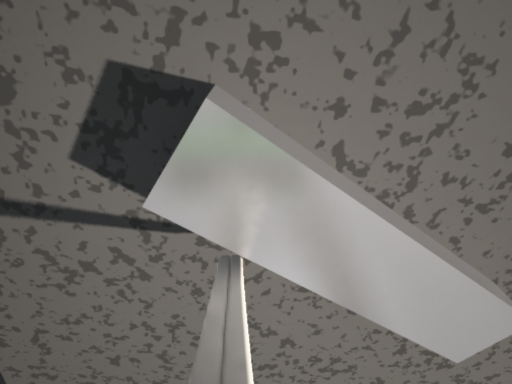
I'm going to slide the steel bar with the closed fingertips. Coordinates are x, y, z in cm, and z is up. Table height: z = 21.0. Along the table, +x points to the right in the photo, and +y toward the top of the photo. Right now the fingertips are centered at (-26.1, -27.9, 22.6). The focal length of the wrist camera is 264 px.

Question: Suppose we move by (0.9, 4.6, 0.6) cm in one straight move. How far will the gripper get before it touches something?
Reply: About 0.9 cm

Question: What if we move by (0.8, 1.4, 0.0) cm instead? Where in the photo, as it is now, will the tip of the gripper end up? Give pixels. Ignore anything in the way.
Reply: (248, 232)
